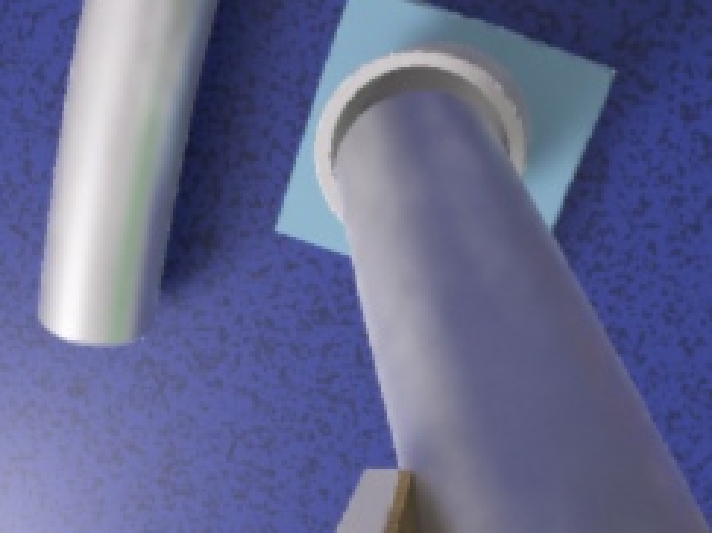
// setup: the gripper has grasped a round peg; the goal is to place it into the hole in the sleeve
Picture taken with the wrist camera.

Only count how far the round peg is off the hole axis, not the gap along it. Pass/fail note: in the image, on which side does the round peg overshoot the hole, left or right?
Right
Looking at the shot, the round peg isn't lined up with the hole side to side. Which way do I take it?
Left
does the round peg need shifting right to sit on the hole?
no
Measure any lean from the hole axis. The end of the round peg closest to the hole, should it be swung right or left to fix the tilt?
It should be swung right.
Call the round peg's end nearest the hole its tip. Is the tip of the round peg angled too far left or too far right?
Too far left
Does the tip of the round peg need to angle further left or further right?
Further right
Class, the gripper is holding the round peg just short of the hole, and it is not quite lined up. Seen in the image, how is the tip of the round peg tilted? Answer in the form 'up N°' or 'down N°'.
up 17°
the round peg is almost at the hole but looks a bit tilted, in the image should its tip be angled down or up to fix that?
its tip should be angled down.
